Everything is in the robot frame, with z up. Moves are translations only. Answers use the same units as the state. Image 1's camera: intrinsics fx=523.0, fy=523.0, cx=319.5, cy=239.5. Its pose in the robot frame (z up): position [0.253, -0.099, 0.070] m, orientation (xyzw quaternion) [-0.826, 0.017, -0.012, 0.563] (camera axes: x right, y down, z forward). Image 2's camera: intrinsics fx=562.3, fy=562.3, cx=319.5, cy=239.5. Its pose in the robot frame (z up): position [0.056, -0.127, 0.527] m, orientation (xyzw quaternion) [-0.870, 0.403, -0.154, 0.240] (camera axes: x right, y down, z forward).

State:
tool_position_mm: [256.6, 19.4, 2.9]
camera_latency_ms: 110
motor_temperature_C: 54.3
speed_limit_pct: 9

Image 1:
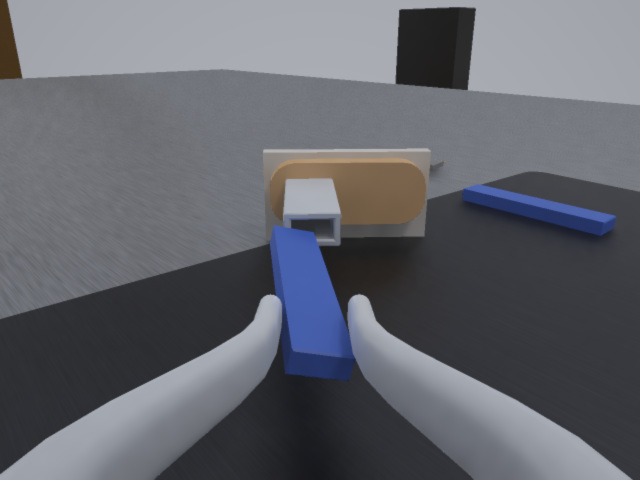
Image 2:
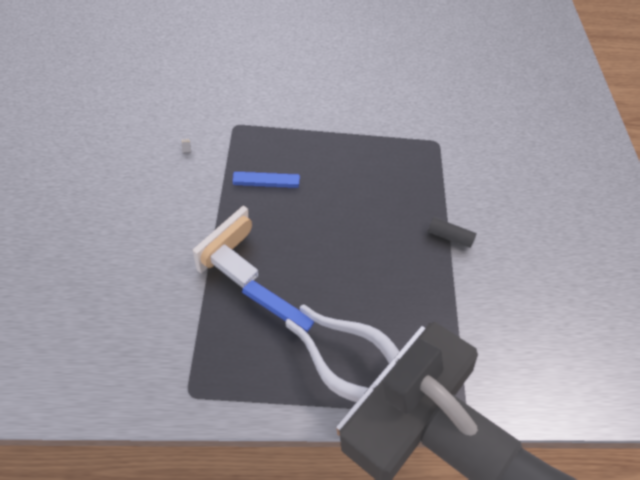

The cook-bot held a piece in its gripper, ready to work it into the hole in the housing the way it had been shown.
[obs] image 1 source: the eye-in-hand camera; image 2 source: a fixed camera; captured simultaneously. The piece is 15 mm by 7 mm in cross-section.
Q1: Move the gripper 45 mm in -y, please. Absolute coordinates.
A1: [256.6, -25.6, 2.9]
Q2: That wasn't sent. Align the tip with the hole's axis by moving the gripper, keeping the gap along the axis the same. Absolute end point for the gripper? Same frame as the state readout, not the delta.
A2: [264.2, 19.4, 5.2]
